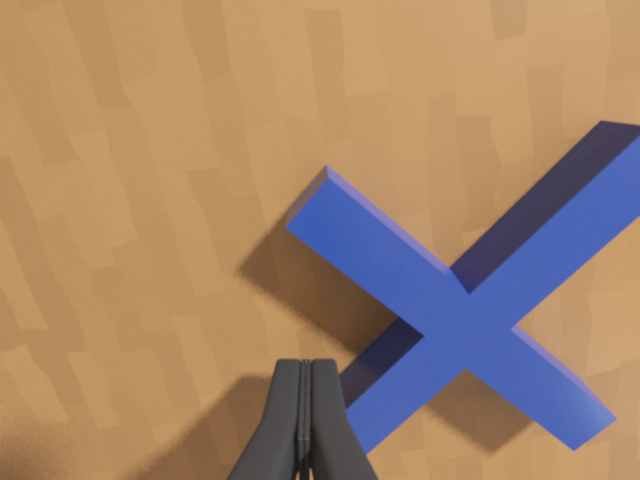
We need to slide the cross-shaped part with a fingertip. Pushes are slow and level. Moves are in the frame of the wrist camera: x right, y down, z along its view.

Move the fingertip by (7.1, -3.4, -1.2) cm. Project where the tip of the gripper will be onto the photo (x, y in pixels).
(537, 284)

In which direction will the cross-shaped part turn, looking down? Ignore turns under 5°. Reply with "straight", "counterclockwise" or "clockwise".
clockwise
